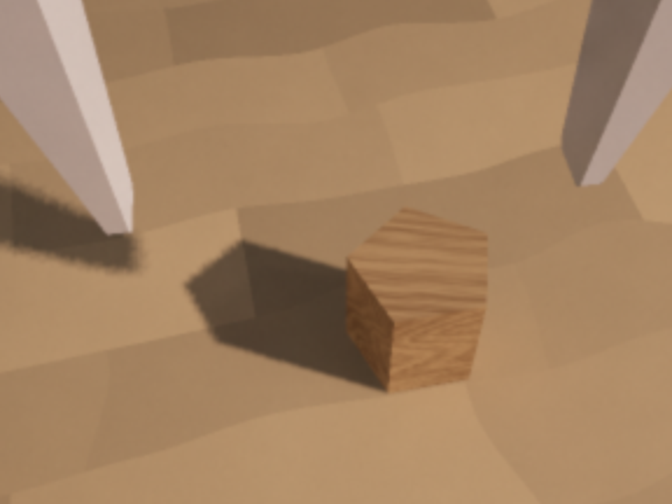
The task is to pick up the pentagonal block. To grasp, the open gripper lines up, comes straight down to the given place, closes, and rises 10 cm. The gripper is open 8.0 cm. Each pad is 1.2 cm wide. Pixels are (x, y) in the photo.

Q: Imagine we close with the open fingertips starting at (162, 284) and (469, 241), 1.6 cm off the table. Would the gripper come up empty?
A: Yes.
